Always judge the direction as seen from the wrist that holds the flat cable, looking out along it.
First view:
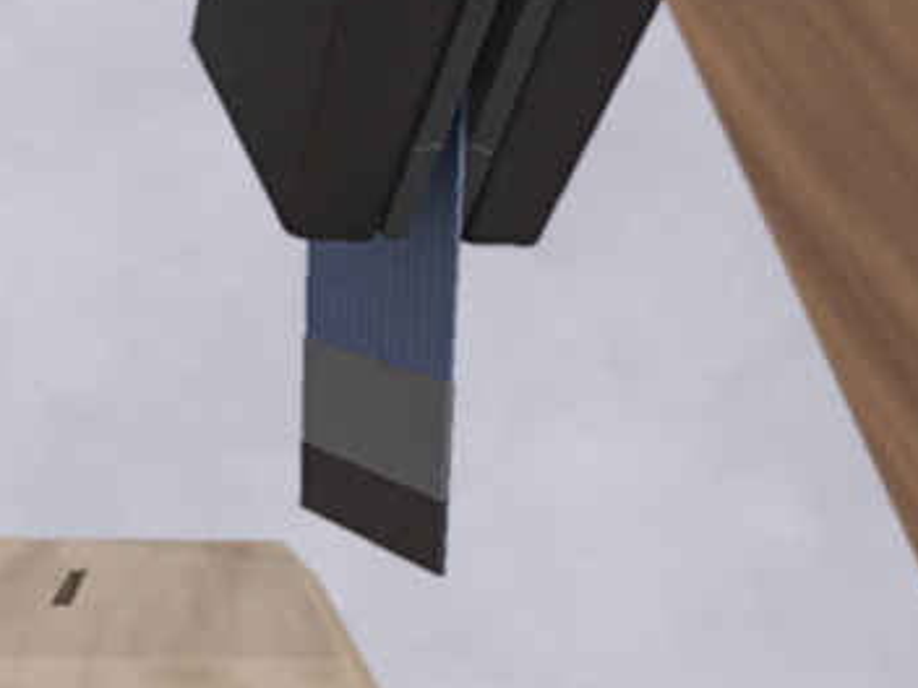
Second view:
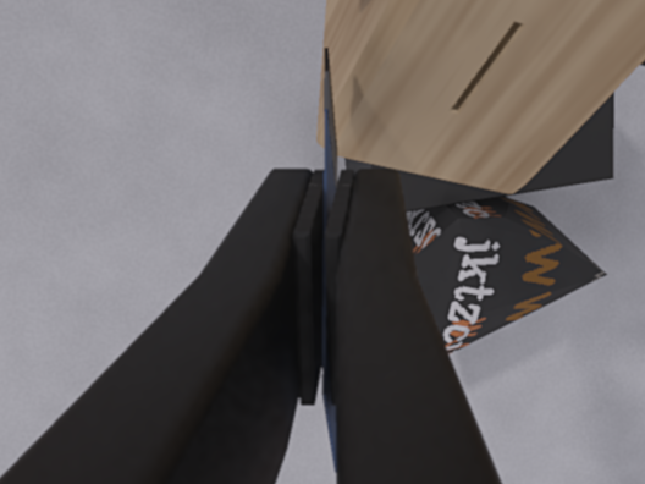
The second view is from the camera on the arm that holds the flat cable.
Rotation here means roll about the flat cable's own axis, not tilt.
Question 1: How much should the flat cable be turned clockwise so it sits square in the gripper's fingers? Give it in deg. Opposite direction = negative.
0
